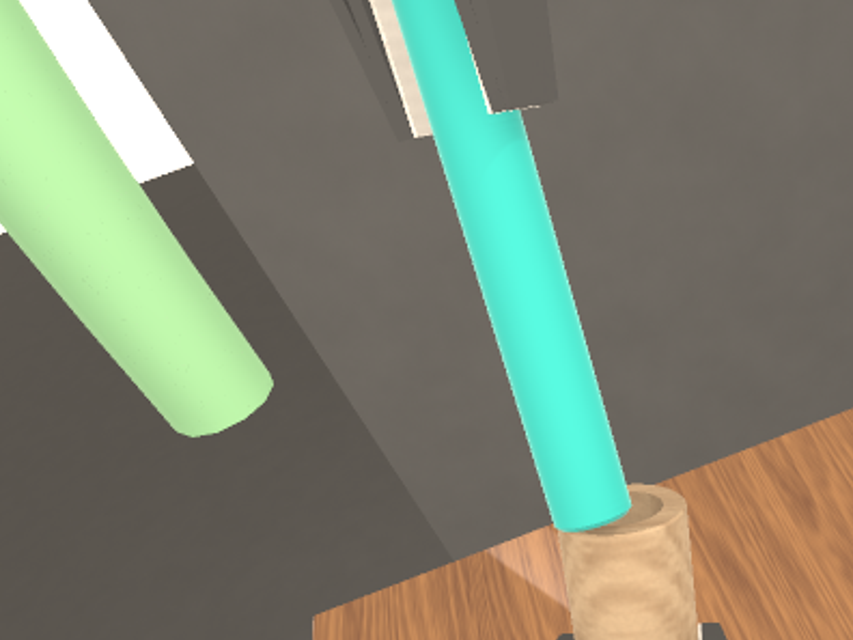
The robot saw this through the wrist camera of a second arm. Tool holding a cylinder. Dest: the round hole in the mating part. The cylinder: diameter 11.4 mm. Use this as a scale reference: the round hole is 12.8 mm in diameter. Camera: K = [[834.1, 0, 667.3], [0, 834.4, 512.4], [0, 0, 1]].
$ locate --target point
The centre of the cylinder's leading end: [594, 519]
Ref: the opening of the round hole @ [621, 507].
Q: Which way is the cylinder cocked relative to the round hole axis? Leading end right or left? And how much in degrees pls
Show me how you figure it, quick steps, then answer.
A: Leading end at [594, 519]
50 mm back along its center line: [486, 156]
If it were straight, that would be at [542, 138]
The difference has a component of 61.3 px left
At about 8.12 px/mm, that's 61.3 / 8.12 = 7.5 mm
Its back end leans asin(7.5 / 50) = 9° that way, so its leading end points right
So: Right, 9°
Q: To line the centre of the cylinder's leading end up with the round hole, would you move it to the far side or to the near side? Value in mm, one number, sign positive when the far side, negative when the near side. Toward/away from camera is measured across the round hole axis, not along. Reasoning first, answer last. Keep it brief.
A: Leading end at [594, 519], round hole at [621, 507]
Gap along the axis ≈ 1.3 mm
Pushed straight in, it lands at [595, 527]
Its miss has a component of 16.4 px to the near side
Scale that way ≈ 2.69 px/mm
Offset = 16.4 / 2.69 = 6.1 mm
So: +6.1
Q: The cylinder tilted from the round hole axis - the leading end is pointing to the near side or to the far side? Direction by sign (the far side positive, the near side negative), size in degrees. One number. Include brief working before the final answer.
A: If it were straight, the cylinder would be seen about 67° from end-on
It's seen about 77° from end-on
Its back end leans 77 - 67 = 10° to the far side, so its leading end points to the near side
So: -10
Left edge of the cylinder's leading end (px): [561, 529]
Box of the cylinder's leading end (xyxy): [561, 507, 627, 532]
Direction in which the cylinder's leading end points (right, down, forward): [0.26, 0.94, 0.24]
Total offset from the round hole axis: 7.3 mm
